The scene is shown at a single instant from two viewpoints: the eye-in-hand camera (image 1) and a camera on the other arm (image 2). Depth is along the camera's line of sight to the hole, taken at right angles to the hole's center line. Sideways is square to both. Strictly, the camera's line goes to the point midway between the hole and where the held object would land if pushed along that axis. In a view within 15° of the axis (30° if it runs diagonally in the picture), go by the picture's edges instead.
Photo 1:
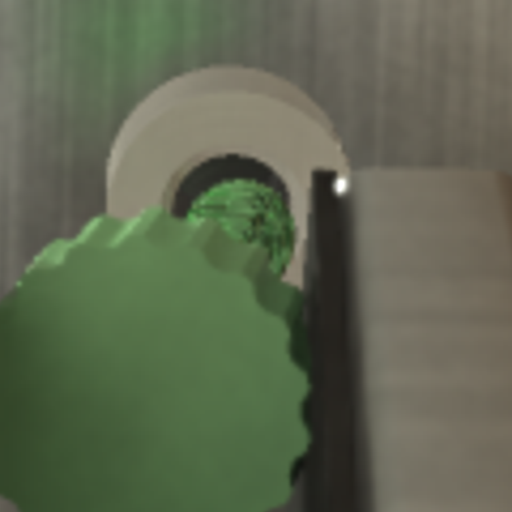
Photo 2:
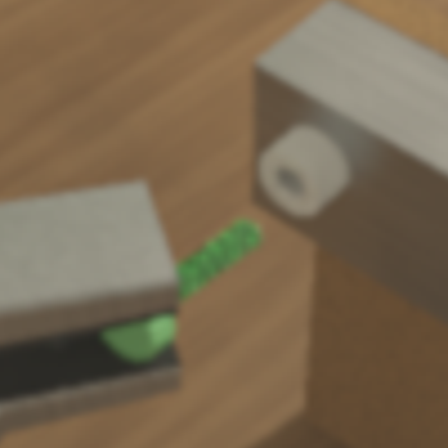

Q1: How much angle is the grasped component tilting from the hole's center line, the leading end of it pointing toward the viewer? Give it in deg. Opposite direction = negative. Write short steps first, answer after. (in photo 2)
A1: If it were straight, the grasped component would be seen about 60° from end-on
It's seen about 52° from end-on
Its back end leans 60 - 52 = 8° toward the viewer, so its leading end points away from the viewer
=> -8

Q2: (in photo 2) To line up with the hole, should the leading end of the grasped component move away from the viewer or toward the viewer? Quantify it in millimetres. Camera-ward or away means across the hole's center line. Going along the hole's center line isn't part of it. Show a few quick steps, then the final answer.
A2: Photo 2: leading end at (249, 232), hole at (288, 184)
Photo 1: leading end at (242, 233), hole at (232, 217)
Let g be the gap along the axis, d the offset away from photo 2's camera, and s the offset downward in photo 2
s ≈ 1.5 mm
In photo 2 it looks 9.3 mm out along the axis: 0.85 g + 0.53 d = 9.3
In photo 1 it looks 0.3 mm across the axis (right is positive): 0.77 d + 0.64 s = 0.3
Solving: g = 11.5 mm, d = -0.9 mm
=> 0.9 mm away

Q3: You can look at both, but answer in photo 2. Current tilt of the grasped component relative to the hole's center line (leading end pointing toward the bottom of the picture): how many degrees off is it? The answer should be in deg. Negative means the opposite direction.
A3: +5
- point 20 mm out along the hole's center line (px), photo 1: (250, 321)
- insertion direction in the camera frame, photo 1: [-0.01, -0.08, 1.00]
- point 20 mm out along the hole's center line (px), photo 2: (204, 259)
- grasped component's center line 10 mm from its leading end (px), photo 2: (206, 263)
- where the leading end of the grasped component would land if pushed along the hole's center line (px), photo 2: (297, 189)
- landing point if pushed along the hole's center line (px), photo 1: (232, 180)

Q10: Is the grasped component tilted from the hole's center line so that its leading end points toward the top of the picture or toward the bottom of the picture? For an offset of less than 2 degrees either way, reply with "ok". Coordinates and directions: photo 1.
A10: ok

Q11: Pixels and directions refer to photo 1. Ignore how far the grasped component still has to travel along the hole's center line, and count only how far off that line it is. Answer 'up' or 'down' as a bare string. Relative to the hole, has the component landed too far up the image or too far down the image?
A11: up
